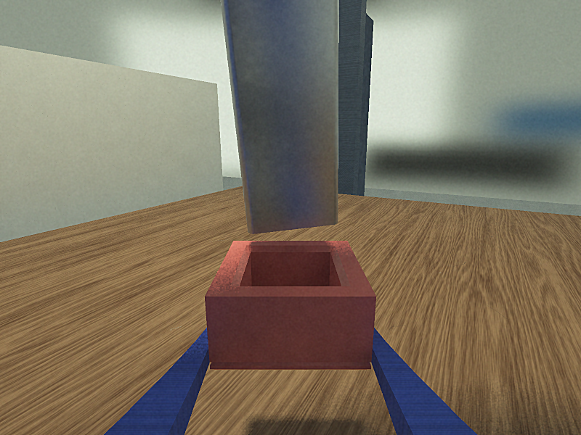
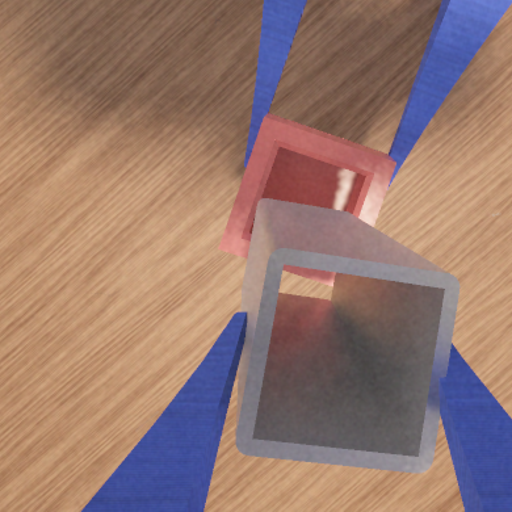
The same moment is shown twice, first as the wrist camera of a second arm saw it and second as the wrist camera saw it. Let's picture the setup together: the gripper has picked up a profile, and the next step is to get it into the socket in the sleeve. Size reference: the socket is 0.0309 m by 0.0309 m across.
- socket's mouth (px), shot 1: (290, 262)
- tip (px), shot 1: (287, 212)
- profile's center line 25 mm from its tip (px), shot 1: (283, 143)
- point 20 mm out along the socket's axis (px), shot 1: (290, 205)
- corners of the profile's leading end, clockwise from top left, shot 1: (245, 202), (318, 194), (339, 224), (248, 234)
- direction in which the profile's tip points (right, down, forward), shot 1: [0.05, 0.92, 0.39]
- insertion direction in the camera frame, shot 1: [0.00, 0.97, 0.26]
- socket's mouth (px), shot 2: (307, 205)
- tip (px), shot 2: (298, 253)
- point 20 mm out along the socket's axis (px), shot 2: (307, 219)
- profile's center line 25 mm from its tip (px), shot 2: (305, 269)
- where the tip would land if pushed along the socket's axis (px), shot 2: (298, 240)
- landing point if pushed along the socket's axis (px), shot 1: (287, 250)
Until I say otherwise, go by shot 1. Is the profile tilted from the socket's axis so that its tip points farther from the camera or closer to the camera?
farther
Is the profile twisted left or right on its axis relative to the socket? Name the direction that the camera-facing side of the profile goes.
right
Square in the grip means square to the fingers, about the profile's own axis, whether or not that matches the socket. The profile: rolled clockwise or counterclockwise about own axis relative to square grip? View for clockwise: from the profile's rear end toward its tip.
clockwise
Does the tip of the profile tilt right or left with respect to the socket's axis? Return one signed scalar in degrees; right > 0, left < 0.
3
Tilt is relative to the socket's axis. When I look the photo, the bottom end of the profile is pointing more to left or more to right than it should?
right
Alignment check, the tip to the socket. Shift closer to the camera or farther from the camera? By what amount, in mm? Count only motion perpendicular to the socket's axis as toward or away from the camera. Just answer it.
11.9 mm closer
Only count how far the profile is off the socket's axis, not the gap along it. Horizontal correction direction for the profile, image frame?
right
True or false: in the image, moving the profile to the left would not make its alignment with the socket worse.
False
